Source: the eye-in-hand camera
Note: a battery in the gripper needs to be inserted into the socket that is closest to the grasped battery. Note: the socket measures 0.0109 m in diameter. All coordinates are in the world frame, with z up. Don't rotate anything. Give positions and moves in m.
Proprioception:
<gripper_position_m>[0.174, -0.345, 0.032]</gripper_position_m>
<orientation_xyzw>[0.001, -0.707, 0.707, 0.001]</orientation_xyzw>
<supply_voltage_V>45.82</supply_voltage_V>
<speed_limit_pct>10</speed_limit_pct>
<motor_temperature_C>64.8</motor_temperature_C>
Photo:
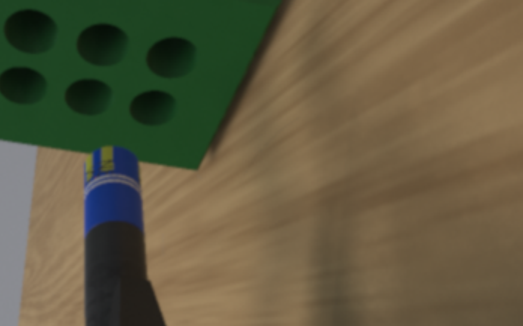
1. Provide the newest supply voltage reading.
45.82 V

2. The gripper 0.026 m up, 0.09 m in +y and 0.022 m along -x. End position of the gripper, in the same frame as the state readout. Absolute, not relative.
[0.152, -0.255, 0.058]
